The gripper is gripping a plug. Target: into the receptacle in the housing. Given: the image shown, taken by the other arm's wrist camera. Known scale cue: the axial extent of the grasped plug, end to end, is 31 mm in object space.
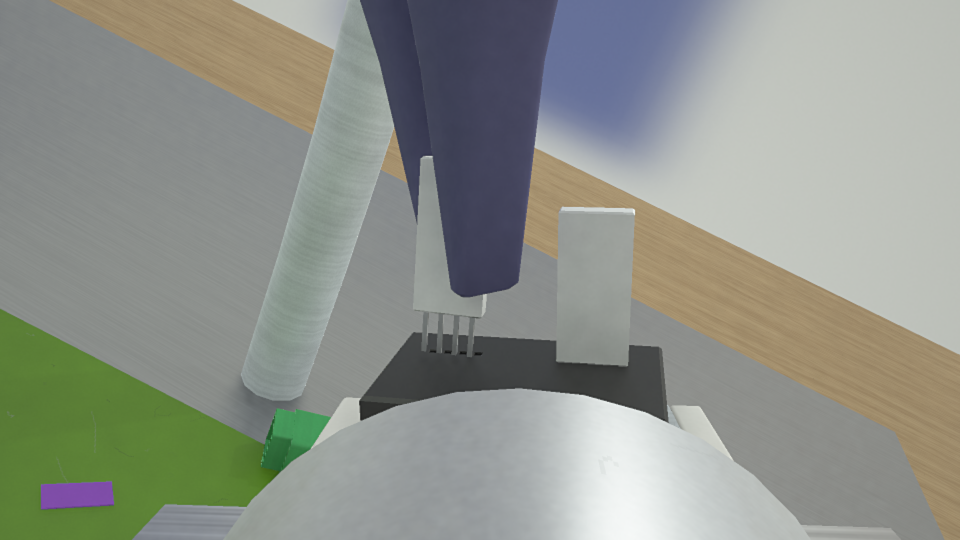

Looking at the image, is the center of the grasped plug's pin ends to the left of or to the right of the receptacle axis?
Left

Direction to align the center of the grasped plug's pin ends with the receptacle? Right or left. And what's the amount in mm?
Right, 1.4 mm

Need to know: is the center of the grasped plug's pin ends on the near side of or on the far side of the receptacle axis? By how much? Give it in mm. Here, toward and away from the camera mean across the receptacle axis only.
Near side, 1.5 mm

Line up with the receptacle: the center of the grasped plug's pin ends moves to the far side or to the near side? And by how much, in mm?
Far side, 1.5 mm

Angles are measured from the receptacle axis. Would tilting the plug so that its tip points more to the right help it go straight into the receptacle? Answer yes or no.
yes

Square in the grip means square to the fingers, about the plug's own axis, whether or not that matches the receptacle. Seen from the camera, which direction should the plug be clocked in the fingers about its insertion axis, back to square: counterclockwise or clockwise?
counterclockwise

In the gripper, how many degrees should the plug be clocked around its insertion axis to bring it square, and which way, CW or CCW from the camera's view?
31° CCW

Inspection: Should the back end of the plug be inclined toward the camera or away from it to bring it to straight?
The back end should be inclined 3° toward the camera.
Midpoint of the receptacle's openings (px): [455, 352]
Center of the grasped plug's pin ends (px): [446, 353]
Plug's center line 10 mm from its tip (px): [450, 294]
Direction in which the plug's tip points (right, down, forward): [-0.07, 0.97, 0.22]

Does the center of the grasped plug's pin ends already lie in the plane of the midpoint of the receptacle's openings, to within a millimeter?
Yes
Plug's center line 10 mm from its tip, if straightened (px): [445, 295]
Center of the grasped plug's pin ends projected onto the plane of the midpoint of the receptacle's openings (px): [446, 356]
